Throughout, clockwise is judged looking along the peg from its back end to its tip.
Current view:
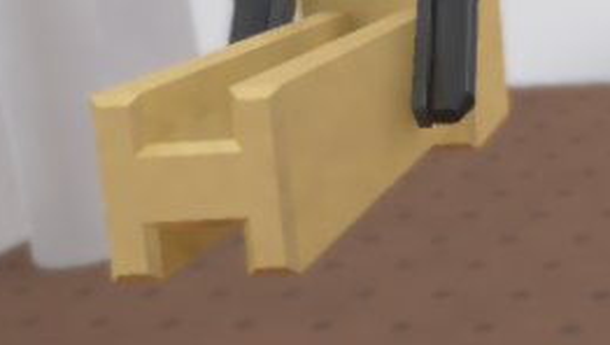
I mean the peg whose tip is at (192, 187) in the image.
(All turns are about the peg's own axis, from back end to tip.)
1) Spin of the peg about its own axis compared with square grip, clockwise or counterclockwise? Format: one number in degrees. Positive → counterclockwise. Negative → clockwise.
3
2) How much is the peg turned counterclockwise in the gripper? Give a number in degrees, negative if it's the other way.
3
